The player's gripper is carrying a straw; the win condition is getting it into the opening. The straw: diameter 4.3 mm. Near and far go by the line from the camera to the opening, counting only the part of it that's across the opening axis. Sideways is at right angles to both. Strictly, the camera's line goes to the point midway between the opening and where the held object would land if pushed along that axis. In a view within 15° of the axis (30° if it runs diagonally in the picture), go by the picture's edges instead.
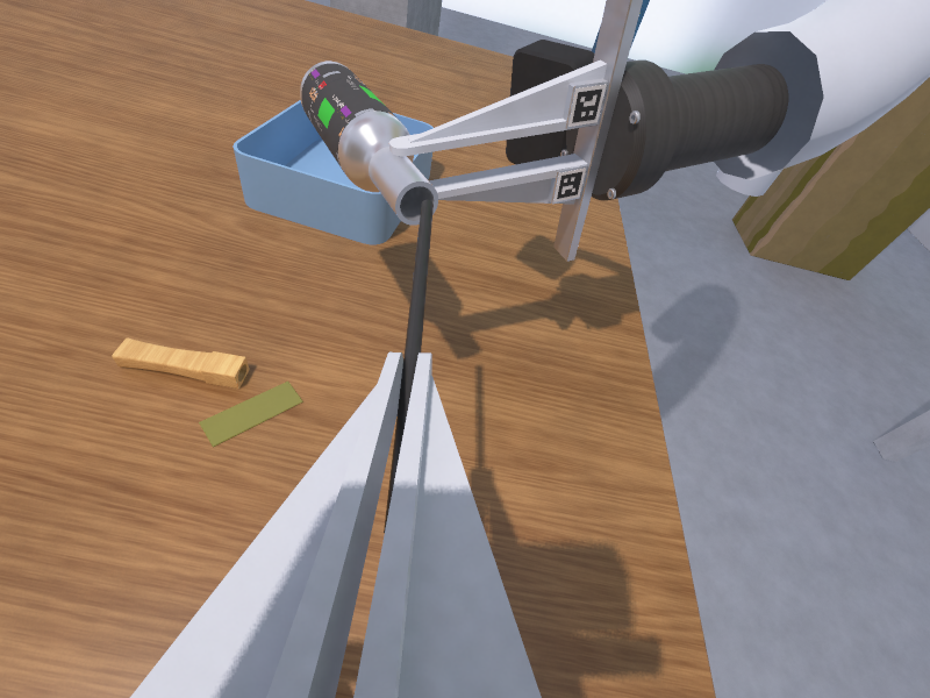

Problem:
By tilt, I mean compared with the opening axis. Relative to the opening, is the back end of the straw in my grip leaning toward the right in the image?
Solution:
No
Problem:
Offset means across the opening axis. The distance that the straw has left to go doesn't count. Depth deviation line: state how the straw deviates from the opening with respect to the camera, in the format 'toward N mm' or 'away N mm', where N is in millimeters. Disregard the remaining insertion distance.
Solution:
toward 5.2 mm
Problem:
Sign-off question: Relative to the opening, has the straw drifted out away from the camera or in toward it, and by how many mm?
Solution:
In toward the camera, 5.2 mm
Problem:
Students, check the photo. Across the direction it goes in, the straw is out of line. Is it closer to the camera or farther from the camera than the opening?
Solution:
Closer
